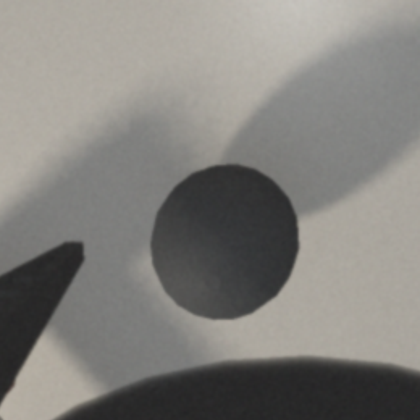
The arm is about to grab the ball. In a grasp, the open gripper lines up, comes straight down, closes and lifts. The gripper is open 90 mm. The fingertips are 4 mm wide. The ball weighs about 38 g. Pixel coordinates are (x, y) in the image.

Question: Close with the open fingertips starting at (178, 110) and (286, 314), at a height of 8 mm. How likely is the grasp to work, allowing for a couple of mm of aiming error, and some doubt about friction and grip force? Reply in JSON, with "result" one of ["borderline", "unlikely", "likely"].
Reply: {"result": "likely"}
